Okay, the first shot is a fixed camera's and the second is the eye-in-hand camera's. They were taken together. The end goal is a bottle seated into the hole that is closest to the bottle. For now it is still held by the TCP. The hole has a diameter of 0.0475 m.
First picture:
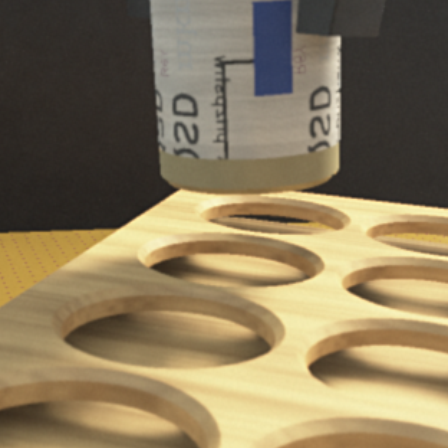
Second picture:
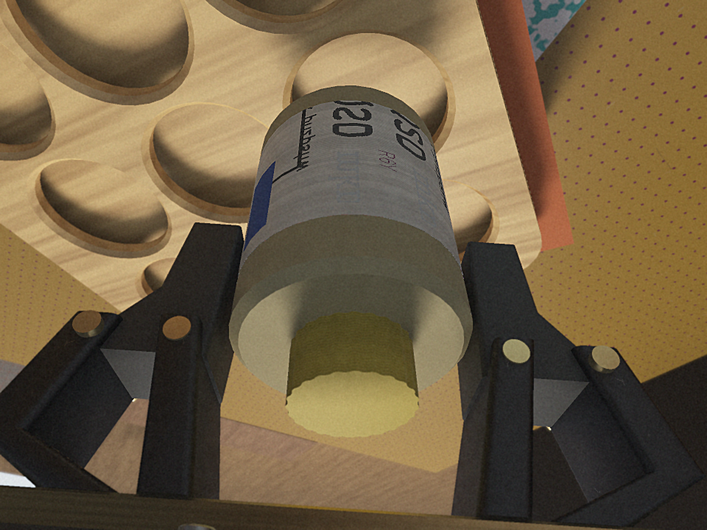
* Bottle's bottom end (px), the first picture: (249, 176)
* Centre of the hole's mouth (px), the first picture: (231, 257)
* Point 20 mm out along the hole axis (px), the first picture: (236, 185)
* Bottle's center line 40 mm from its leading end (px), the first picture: (245, 15)
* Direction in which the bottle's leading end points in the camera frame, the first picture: [0.05, 0.93, 0.36]
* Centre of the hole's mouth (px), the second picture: (368, 114)
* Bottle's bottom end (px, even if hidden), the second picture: (348, 162)
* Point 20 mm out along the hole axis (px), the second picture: (365, 156)
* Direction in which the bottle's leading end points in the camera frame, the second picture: [-0.02, -0.72, 0.69]
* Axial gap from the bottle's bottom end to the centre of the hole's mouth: 23.2 mm
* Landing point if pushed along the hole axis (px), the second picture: (353, 113)
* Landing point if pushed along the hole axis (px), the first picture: (243, 261)
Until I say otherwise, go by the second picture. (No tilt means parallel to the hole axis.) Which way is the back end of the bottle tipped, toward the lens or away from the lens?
Toward the lens
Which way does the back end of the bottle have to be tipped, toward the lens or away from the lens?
Away from the lens
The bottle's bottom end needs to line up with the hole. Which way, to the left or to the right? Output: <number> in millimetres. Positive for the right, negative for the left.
4.6
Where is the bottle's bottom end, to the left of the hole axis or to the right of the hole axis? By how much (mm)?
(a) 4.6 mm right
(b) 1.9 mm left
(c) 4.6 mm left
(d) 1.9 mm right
c
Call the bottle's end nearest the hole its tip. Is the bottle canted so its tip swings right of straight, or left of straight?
Left
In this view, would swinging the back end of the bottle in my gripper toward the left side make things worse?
No
